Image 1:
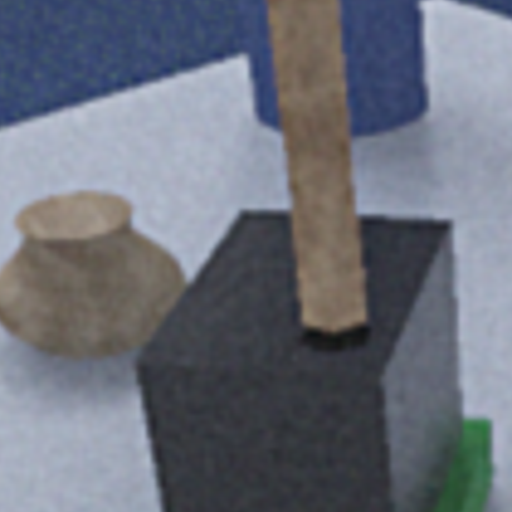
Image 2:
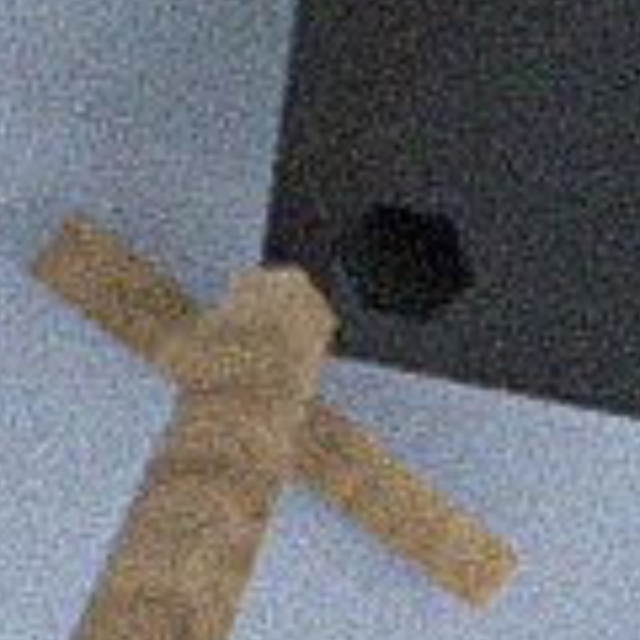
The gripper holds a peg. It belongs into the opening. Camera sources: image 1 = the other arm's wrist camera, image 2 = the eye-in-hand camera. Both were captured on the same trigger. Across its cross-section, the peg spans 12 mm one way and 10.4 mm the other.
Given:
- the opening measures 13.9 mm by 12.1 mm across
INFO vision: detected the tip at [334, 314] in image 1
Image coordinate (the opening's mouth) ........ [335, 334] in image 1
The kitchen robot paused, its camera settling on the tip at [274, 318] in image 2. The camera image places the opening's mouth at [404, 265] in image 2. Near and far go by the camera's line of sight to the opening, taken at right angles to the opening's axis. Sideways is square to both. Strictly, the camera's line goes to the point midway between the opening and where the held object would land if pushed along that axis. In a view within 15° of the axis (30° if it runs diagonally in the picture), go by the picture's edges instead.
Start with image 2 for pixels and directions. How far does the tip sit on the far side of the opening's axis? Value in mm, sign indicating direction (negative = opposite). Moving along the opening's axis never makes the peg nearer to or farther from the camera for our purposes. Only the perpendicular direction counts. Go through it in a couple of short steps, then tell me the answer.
Image 2: tip at [274, 318], opening at [404, 265]
Image 1: tip at [334, 314], opening at [335, 334]
Let g be the gap along the axis, d the offset away from image 2's camera, and s the offset to the right in image 2
s ≈ -10.1 mm
In image 2 it looks 8.5 mm out along the axis: 0.45 g + 0.89 d + 0.05 s = 8.5
In image 1 it looks 3.4 mm out along the axis: 0.88 g - 0.2 d + 0.43 s = 3.4
Solving: g = 10.0 mm, d = 5.1 mm
=> 5.1
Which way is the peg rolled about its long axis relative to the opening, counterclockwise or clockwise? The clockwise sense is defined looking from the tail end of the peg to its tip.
Counterclockwise
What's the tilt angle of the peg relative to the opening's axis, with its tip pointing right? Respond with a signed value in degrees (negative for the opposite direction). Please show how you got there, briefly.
Tip at [274, 318]
50 mm back along its center line: [158, 616]
If it were straight, that would be at [158, 616]
The difference has a component of 0.0 px left
At about 13.51 px/mm, that's 0.0 / 13.51 = 0.0 mm
Its tail end leans asin(0.0 / 50) = 0° that way
=> 0
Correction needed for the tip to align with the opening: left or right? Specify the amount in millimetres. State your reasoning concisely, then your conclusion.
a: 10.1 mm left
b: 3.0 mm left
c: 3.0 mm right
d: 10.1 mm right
Tip at [274, 318], opening at [404, 265]
Gap along the axis ≈ 9.9 mm
Pushed straight in, it lands at [291, 273]
Its miss has a component of 103.9 px left
Scale that way ≈ 10.29 px/mm
Offset = 103.9 / 10.29 = 10.1 mm
=> d
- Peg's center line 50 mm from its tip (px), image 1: [305, 25]
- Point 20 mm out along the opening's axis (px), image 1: [325, 232]
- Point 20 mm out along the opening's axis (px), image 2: [376, 360]
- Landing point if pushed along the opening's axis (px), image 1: [340, 364]
